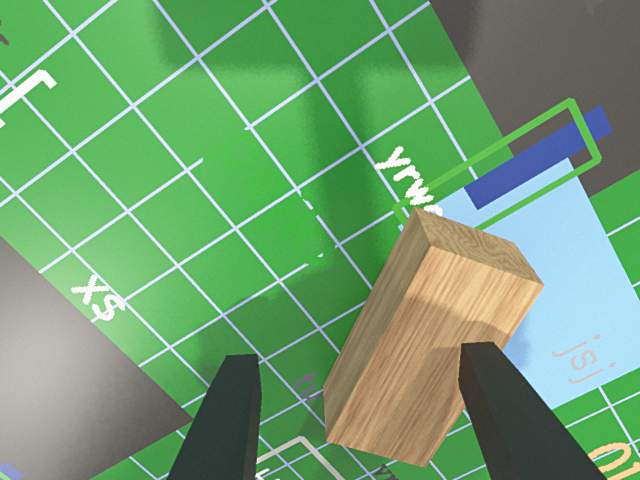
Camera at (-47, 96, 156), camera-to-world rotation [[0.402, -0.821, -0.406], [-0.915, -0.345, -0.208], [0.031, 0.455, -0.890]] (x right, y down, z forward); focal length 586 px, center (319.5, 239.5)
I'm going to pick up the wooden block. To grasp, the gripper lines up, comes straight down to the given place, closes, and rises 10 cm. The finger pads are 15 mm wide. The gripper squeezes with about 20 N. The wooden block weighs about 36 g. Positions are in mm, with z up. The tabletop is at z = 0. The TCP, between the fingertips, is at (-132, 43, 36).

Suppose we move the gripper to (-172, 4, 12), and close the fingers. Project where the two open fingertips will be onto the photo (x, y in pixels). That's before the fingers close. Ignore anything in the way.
(330, 447) and (484, 439)

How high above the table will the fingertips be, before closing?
12 mm

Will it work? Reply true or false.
false

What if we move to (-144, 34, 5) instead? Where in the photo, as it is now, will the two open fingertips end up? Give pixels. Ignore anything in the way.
(279, 344) and (442, 335)

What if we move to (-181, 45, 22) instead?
(202, 454) and (367, 445)

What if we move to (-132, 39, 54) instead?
(273, 431) and (496, 419)

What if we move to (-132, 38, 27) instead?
(279, 358) and (468, 348)

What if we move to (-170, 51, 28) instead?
(191, 442) and (366, 433)
